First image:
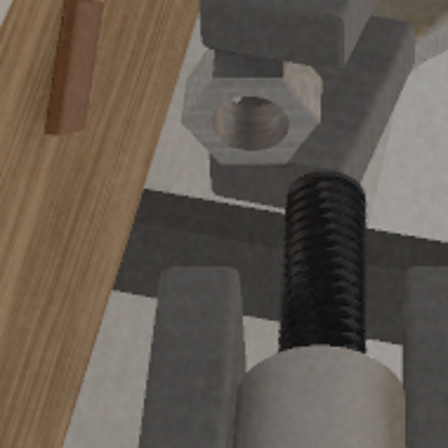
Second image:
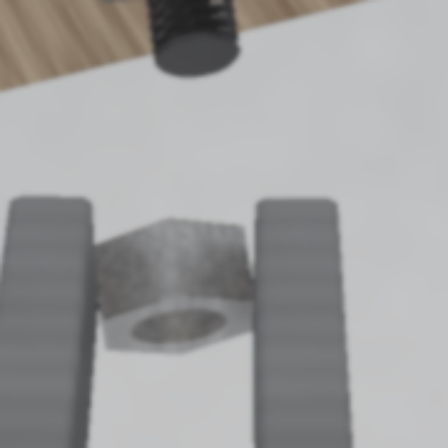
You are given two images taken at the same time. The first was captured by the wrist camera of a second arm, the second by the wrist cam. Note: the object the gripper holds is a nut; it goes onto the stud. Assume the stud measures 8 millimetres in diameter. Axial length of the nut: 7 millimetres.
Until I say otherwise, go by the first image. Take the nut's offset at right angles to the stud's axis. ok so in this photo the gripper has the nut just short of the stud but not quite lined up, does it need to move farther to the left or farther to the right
farther to the right
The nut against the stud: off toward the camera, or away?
away
